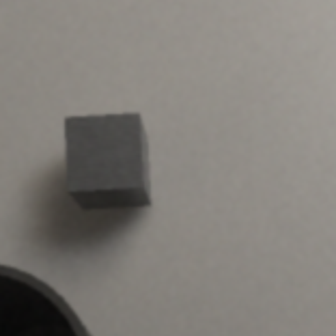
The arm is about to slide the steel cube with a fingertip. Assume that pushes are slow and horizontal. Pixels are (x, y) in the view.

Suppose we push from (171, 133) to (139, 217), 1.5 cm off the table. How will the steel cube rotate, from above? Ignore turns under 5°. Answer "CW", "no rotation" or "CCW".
CW

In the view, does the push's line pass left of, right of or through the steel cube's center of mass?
Right of it
